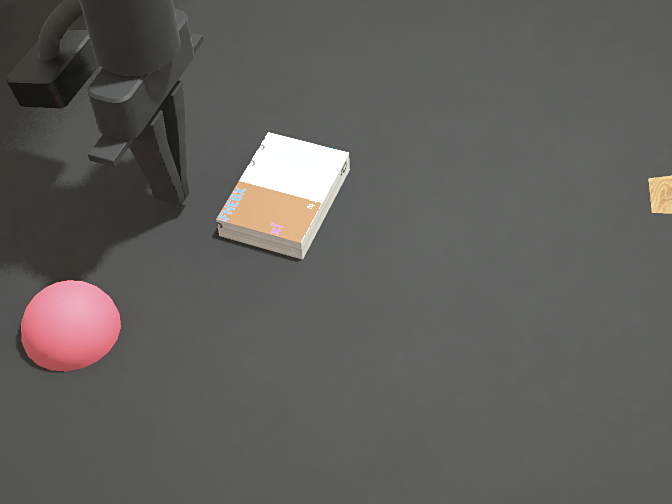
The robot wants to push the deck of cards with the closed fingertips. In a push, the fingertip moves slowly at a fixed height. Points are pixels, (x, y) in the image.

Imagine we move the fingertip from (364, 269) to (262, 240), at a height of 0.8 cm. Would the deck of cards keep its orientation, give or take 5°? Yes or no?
No
